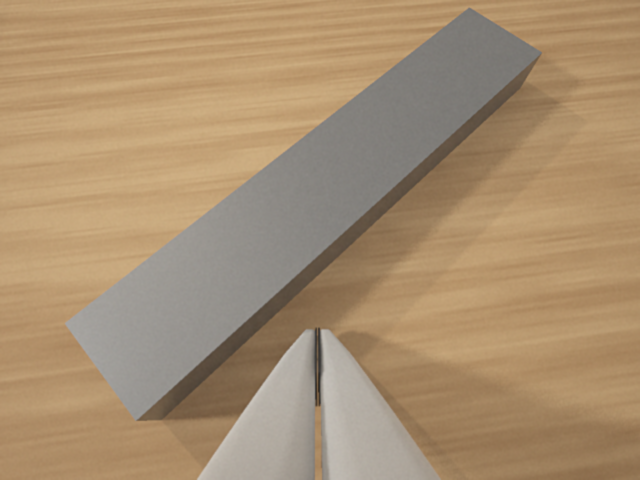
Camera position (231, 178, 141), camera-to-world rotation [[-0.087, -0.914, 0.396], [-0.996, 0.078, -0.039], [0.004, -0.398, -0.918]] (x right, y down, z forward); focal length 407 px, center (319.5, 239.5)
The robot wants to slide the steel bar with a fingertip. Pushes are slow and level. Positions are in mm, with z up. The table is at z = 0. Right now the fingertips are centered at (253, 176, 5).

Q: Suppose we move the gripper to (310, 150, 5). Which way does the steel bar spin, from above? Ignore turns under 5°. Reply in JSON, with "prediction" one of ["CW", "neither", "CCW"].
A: {"prediction": "neither"}
